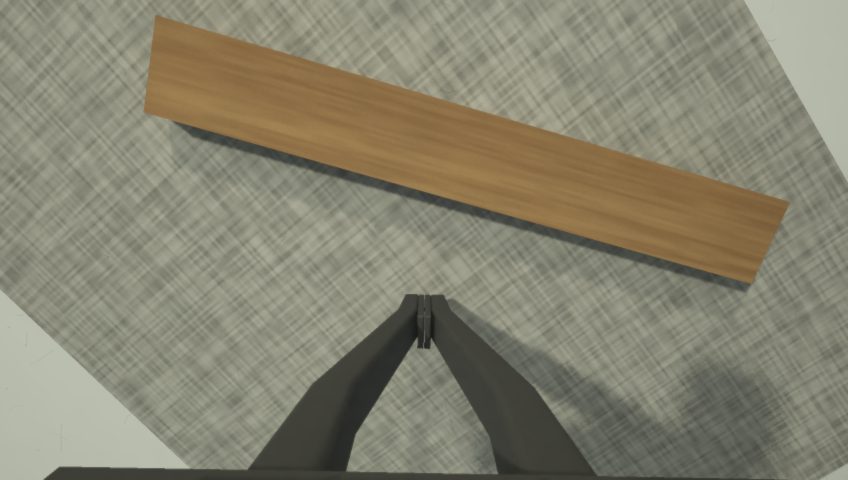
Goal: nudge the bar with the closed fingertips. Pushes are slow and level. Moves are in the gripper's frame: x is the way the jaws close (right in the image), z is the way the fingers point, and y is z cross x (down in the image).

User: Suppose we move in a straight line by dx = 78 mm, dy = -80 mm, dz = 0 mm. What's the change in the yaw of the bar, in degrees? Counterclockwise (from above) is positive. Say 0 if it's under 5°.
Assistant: 22

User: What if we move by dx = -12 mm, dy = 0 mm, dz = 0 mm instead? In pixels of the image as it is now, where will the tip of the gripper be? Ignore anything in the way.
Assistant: (398, 308)

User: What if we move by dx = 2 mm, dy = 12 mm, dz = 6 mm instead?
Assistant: (428, 328)
